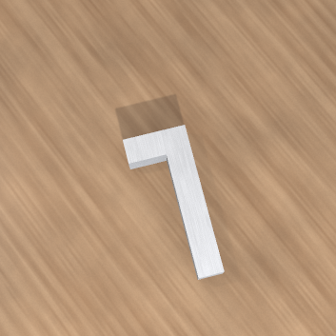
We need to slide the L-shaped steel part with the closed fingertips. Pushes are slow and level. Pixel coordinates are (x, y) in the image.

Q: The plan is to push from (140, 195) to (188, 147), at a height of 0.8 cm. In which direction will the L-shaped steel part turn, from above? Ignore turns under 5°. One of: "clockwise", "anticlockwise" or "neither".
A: clockwise
